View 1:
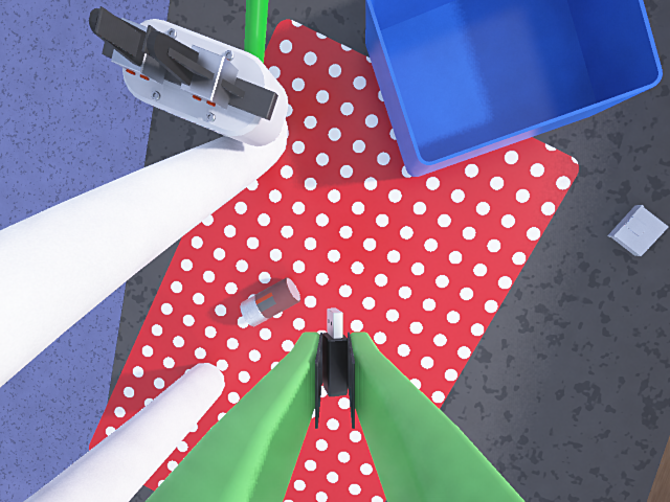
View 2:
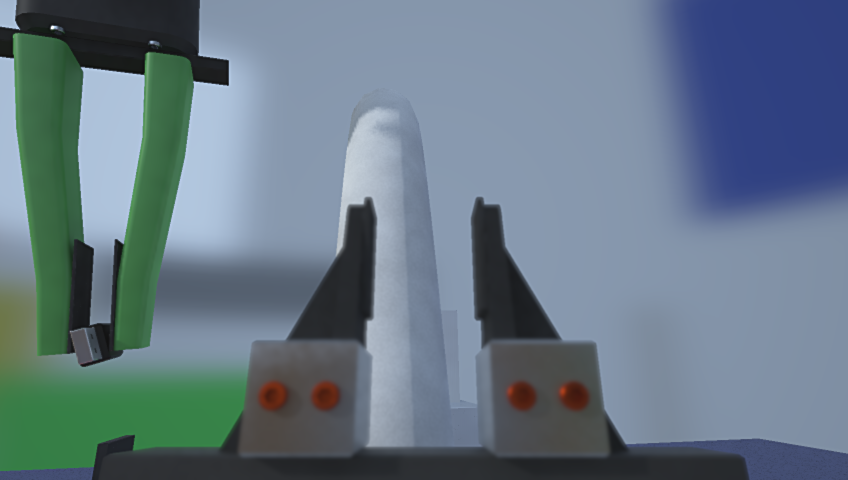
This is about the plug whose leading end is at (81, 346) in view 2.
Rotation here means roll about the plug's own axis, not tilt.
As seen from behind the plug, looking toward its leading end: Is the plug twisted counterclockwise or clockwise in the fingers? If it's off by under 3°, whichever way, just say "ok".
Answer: Clockwise
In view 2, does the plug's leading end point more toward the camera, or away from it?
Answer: Toward
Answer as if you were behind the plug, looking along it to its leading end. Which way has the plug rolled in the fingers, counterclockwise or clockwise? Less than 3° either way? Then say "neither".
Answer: Clockwise
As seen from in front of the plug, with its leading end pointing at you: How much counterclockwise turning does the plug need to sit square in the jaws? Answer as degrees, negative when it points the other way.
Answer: -15
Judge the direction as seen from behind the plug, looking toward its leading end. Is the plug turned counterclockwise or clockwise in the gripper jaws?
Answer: Clockwise
